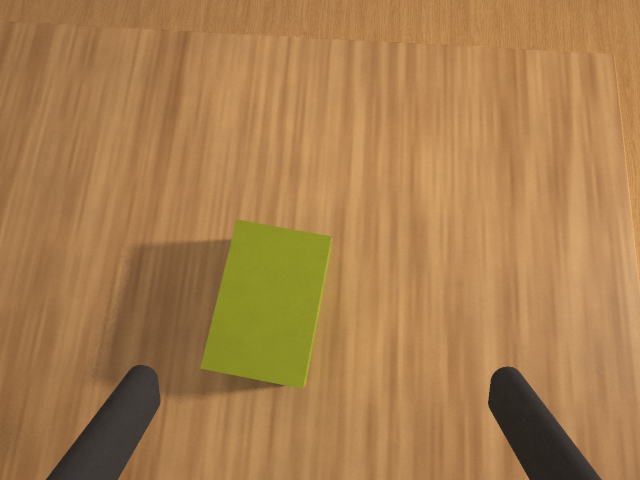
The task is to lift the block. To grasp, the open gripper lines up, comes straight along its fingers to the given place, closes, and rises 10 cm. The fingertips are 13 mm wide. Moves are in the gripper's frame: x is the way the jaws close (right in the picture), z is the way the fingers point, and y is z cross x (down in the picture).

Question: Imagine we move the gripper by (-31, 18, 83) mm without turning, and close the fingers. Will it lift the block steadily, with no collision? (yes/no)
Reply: yes

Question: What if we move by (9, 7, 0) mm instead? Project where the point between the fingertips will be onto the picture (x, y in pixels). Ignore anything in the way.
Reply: (359, 409)

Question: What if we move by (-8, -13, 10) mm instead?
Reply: (291, 319)

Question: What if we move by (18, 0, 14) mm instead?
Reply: (390, 356)

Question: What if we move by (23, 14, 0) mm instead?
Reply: (414, 433)

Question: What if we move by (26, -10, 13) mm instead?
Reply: (420, 323)

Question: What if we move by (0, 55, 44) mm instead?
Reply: (323, 444)

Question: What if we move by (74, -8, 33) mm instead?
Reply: (562, 303)
